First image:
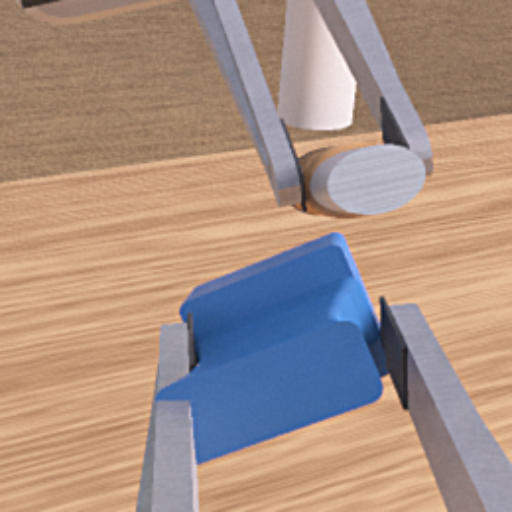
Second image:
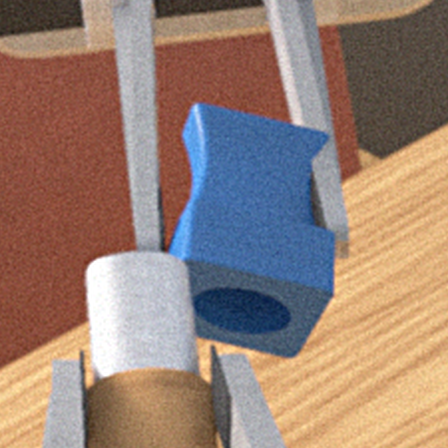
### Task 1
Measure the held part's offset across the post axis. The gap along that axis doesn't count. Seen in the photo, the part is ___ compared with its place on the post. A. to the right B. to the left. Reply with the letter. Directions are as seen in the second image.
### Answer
A
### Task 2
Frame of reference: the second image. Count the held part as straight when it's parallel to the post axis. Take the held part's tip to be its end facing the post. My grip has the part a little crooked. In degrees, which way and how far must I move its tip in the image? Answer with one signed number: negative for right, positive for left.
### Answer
-10°
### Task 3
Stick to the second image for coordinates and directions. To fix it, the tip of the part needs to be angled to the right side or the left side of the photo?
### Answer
It needs to be angled to the right side.
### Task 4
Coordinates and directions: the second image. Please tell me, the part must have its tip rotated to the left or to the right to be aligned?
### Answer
To the right.
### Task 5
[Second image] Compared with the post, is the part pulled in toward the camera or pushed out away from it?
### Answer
Pushed out
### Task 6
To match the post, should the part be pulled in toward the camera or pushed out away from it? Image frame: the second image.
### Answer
Pulled in
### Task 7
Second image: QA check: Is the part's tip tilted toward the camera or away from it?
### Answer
The tip is tilted 5° toward the camera.
